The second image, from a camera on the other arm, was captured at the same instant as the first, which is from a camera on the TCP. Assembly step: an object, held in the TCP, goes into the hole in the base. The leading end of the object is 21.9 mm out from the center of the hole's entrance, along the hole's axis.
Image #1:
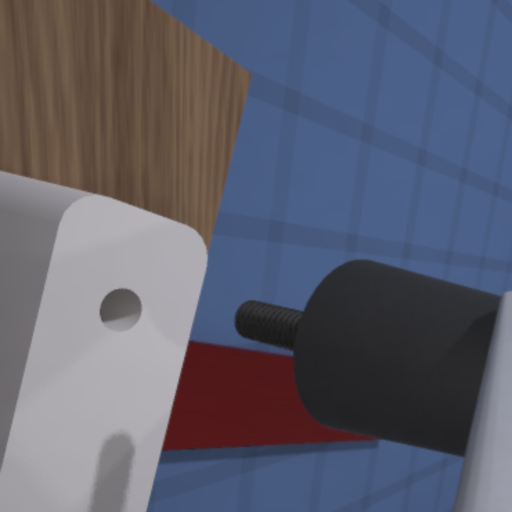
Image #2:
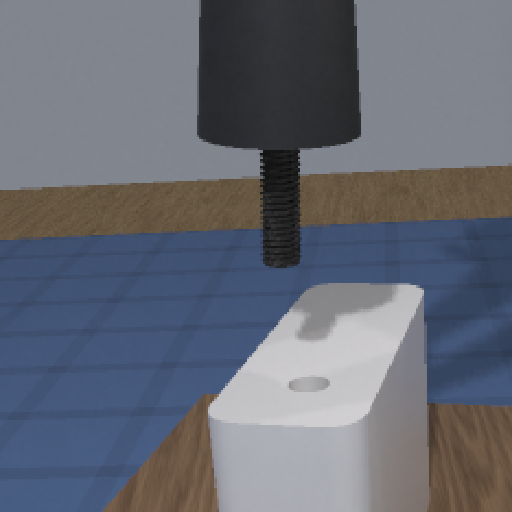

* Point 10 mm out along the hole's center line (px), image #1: (171,325)
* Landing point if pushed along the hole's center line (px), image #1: (138,287)
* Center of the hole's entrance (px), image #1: (121,310)
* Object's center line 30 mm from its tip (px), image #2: (278,59)
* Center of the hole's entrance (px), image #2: (308,384)
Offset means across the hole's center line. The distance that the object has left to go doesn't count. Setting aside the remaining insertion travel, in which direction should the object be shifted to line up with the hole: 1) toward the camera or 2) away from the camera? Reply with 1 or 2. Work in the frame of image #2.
2
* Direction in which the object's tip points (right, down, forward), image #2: [0.00, 0.92, 0.39]
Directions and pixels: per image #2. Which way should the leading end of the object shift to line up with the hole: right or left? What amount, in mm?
Right, 3 mm
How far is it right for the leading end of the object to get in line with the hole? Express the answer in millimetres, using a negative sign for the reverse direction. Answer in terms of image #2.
3
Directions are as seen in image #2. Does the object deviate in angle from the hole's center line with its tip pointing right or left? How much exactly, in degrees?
Left, 3°
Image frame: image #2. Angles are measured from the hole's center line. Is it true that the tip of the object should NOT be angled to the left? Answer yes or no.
yes
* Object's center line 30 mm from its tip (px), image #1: (420,361)
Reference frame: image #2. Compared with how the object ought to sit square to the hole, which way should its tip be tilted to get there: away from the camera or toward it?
Toward it
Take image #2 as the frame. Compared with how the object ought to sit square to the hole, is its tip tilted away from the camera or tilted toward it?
Away from the camera
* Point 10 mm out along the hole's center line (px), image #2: (304,326)
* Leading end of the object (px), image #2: (281,262)
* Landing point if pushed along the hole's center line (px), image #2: (291,393)
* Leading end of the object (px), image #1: (249,319)
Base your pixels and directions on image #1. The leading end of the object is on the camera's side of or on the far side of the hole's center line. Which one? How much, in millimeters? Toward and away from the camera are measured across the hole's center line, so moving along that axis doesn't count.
Far side, 2 mm
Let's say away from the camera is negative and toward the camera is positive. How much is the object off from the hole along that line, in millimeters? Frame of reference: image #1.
-2 mm
